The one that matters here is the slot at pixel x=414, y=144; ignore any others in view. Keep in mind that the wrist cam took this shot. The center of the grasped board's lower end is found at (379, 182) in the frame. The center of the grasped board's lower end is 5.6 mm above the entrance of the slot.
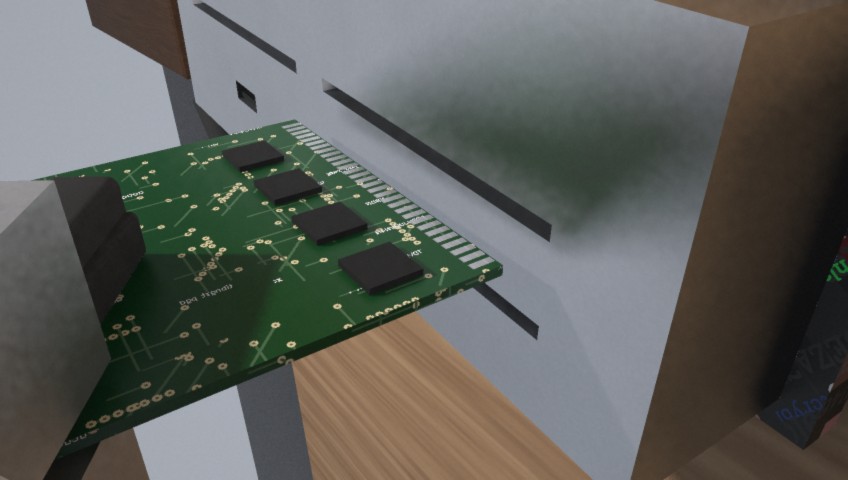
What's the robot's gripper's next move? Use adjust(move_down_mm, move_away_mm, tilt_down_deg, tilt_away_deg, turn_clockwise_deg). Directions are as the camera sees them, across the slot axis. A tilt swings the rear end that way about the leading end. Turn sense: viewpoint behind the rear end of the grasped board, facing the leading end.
adjust(-4.2, -4.3, 0, 0, 2)
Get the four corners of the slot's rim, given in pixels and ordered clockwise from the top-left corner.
(322, 77), (551, 224), (549, 242), (323, 91)
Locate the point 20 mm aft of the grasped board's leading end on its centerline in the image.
(264, 216)
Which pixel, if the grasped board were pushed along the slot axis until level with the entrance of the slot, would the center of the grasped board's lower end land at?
(408, 173)
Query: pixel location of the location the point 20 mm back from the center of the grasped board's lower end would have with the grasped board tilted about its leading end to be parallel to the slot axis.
(264, 217)
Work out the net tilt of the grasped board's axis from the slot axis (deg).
0°
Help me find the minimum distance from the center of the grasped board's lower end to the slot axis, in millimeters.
6.1 mm
